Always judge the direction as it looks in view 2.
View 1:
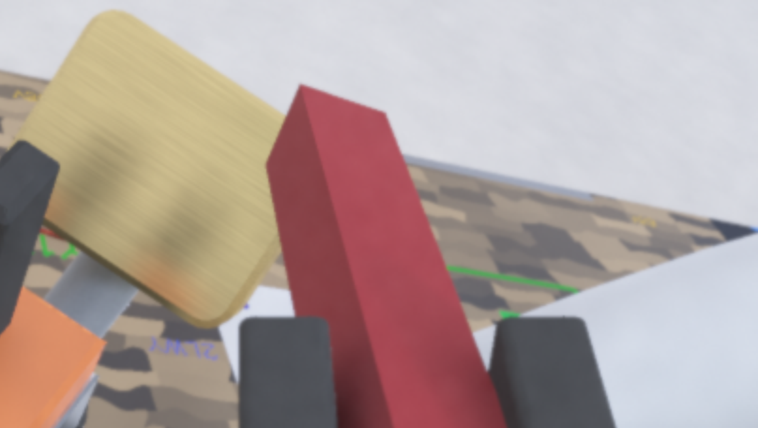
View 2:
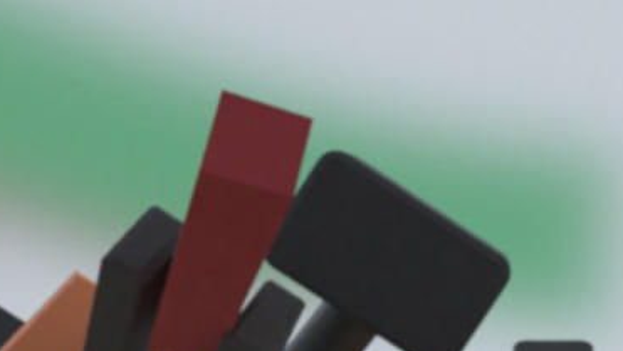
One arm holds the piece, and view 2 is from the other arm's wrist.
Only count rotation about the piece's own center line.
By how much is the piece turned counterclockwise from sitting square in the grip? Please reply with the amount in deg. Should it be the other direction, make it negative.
+21
